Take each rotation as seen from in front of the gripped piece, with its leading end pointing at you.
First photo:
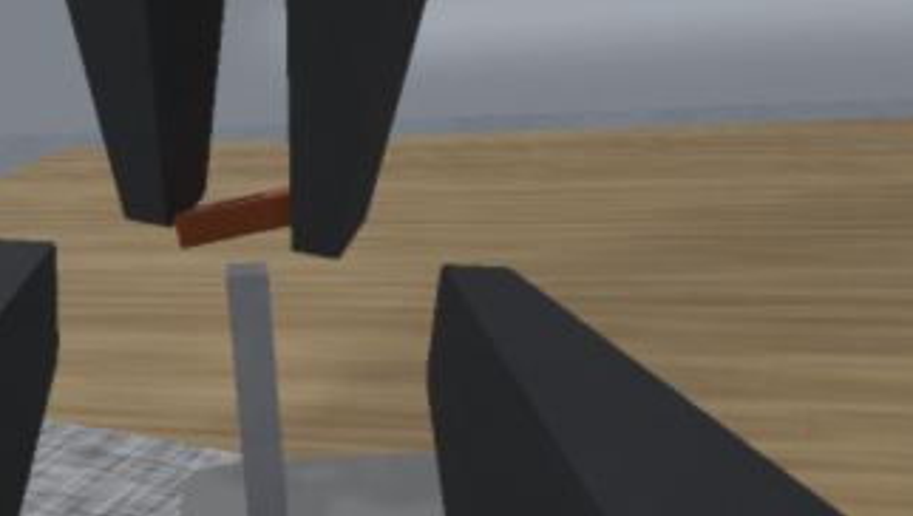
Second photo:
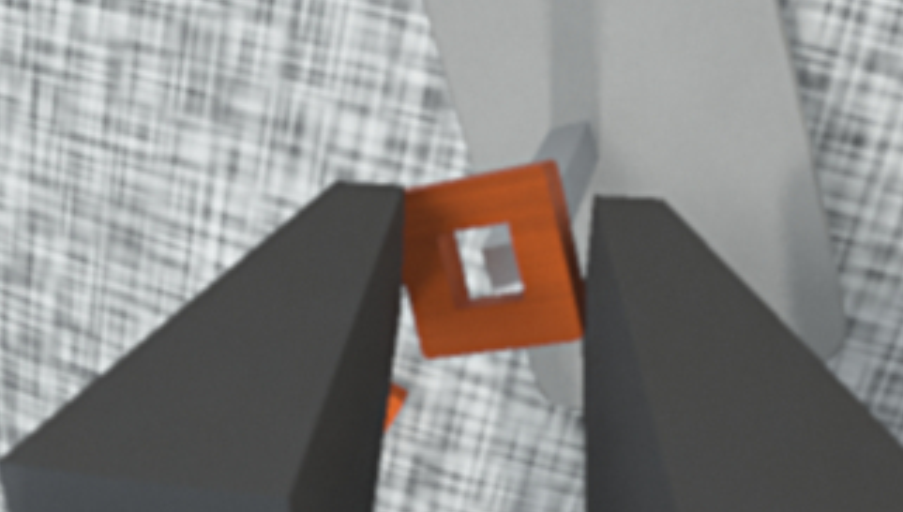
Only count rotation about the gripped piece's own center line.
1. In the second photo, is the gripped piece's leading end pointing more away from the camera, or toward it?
Away
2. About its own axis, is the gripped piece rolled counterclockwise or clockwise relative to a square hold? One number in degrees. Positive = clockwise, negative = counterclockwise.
+17
